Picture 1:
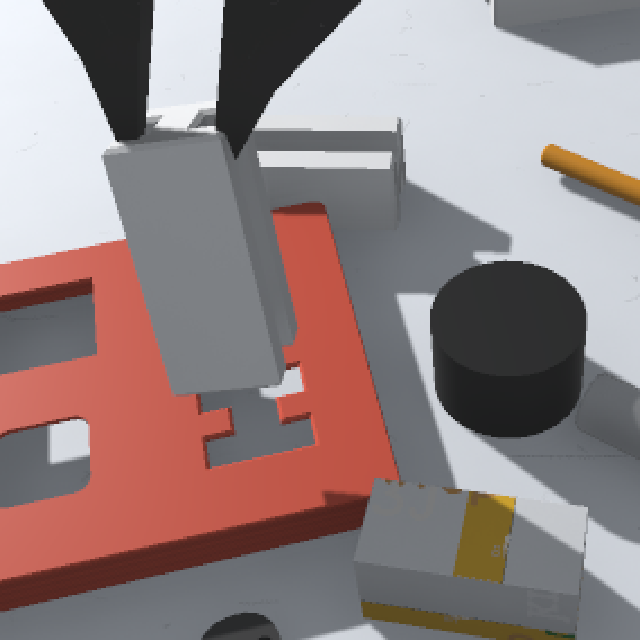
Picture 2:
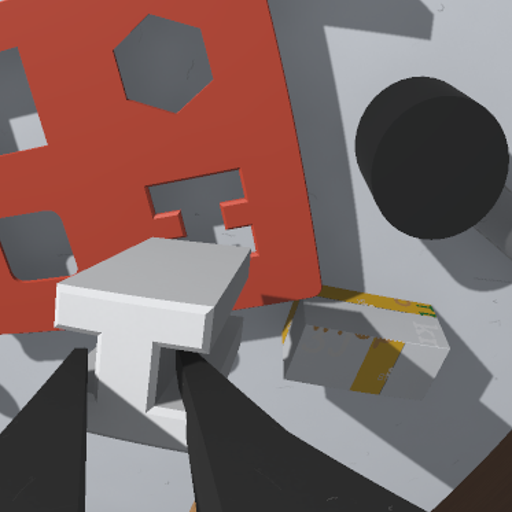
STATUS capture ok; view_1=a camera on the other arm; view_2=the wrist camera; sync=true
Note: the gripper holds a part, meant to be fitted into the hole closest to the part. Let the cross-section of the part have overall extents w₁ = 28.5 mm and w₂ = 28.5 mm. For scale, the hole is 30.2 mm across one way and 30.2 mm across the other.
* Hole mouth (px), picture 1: (255, 413)
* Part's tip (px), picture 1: (238, 364)
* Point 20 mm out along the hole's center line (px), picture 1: (244, 368)
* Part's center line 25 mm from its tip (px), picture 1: (216, 281)
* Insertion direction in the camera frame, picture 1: [0.07, 0.70, 0.71]
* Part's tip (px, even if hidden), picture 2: (197, 290)
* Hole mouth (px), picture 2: (202, 221)
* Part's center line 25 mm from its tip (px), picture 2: (178, 312)
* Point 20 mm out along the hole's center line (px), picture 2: (197, 250)
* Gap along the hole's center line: 30.8 mm
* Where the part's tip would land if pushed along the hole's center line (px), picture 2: (205, 241)
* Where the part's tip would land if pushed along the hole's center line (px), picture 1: (256, 434)
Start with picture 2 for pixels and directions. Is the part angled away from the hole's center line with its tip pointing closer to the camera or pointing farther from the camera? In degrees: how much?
18° farther
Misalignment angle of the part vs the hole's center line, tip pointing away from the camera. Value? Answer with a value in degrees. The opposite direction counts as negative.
18
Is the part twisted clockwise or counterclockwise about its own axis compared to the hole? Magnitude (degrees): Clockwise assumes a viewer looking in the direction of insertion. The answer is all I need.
15° clockwise
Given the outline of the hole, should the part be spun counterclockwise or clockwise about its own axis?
Counterclockwise
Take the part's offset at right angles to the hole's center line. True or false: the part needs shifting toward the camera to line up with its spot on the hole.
True
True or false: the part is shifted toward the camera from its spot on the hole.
False
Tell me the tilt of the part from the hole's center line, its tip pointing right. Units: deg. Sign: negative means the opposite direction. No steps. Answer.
9
